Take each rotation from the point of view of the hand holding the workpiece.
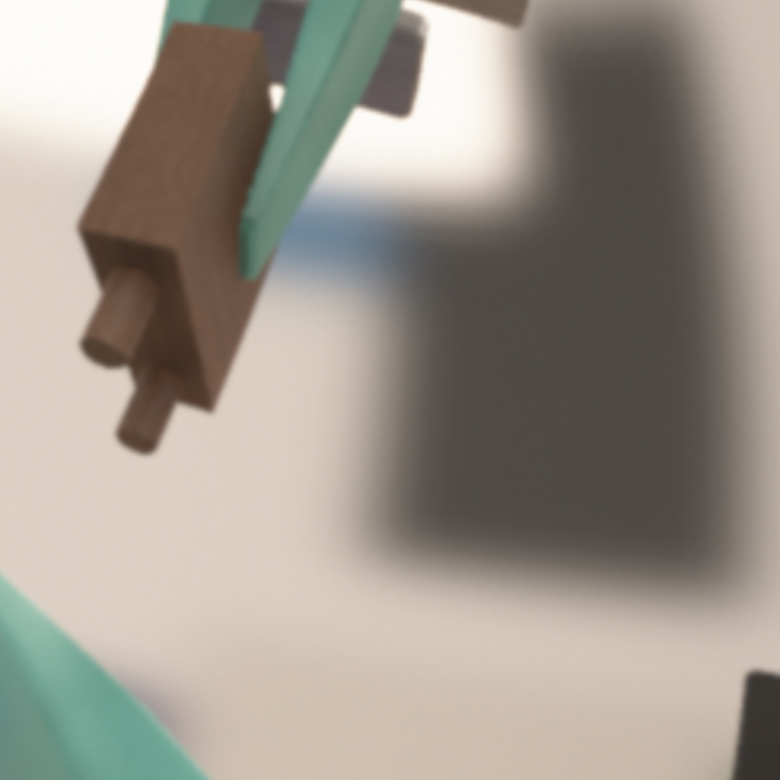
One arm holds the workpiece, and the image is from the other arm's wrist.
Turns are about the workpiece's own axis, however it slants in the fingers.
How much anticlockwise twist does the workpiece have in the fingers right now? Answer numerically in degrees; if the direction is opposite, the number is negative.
-6.5
